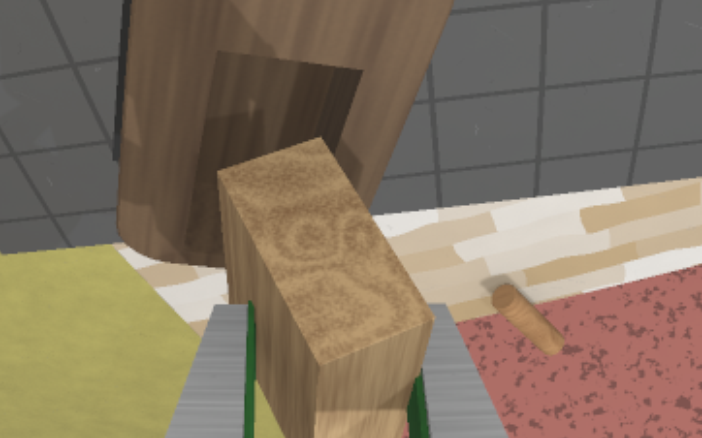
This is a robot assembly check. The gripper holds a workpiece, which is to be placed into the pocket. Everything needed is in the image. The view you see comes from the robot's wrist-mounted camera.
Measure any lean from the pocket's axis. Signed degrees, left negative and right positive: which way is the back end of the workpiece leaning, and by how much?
+24°

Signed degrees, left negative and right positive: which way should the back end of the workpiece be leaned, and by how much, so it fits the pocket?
-24°

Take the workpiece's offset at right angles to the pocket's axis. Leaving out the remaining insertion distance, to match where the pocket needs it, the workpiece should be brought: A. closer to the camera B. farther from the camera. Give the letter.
A

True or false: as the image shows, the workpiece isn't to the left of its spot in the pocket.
True

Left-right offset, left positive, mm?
-1.7 mm

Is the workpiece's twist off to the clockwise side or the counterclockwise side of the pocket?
counterclockwise
